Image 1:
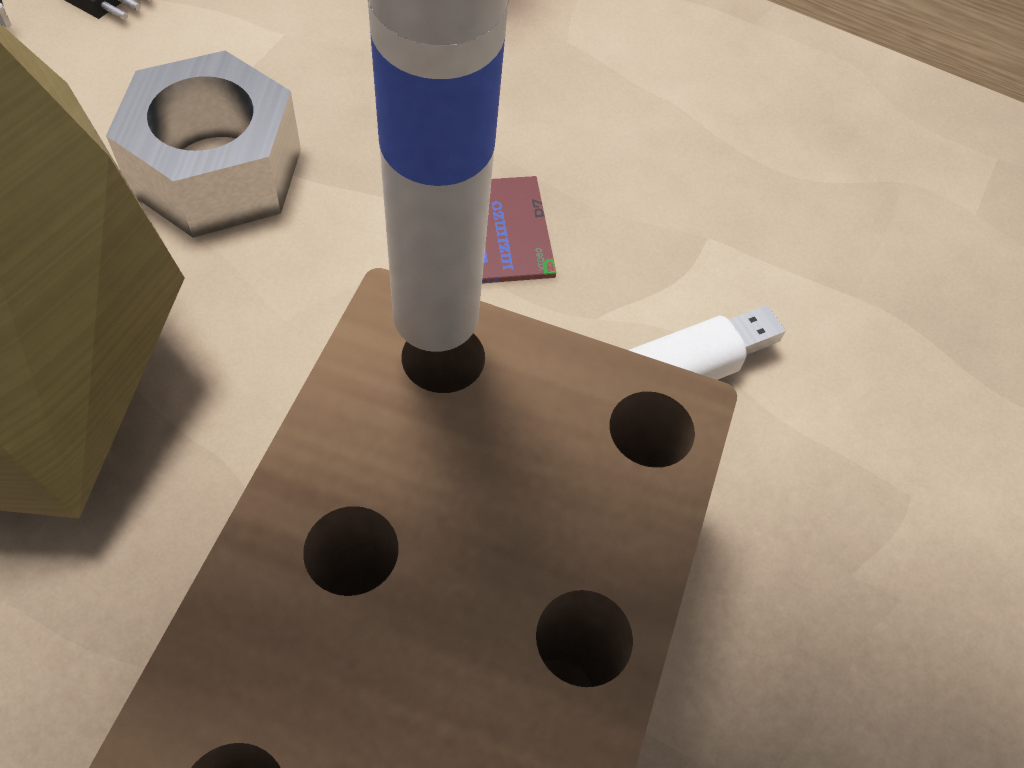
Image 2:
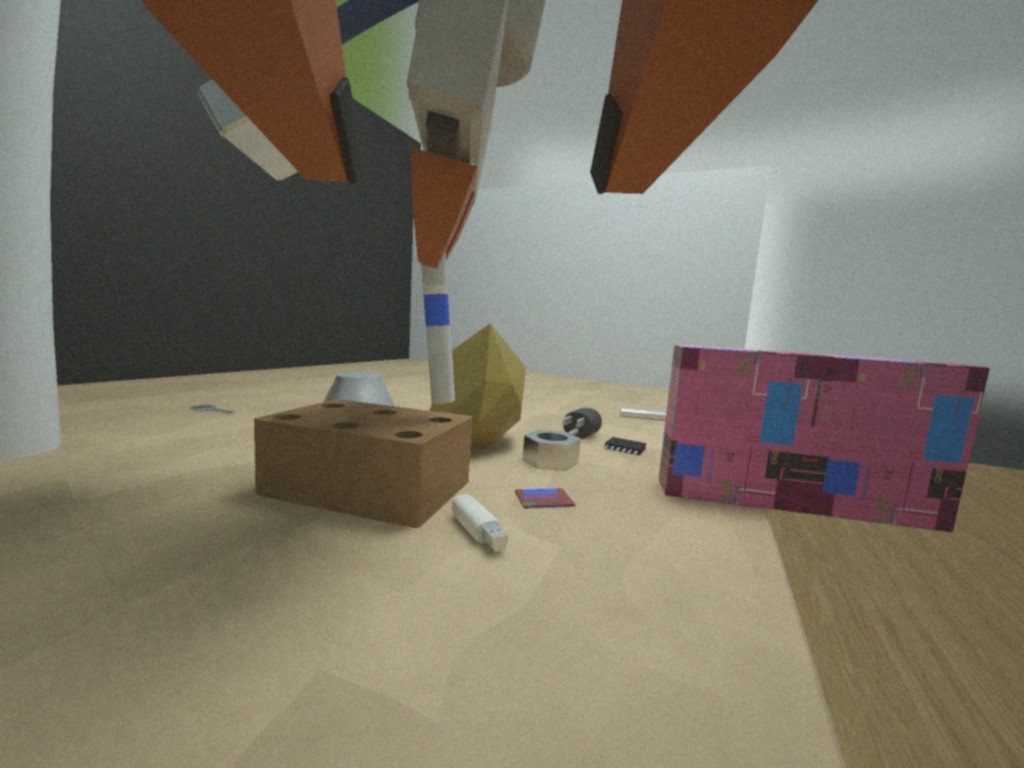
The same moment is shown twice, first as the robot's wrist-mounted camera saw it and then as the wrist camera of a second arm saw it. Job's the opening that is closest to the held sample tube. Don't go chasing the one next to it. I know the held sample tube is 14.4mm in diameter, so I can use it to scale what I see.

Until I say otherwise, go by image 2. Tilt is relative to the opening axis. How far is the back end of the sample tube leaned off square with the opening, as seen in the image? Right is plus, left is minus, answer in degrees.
-6°
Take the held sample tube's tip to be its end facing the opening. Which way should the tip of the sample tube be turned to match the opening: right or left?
Left
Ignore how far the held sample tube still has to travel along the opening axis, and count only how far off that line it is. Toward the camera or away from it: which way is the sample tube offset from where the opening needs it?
Away
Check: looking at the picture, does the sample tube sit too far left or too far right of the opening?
Too far right
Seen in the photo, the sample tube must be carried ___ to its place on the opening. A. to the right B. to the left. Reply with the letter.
B
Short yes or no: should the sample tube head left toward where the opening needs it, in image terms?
Yes
